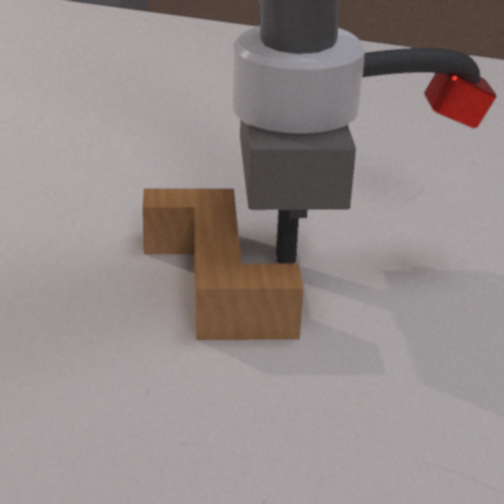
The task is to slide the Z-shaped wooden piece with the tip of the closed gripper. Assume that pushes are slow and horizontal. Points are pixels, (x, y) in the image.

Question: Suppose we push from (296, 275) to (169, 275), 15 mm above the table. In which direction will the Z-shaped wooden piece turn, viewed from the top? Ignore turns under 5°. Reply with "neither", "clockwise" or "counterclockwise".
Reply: clockwise
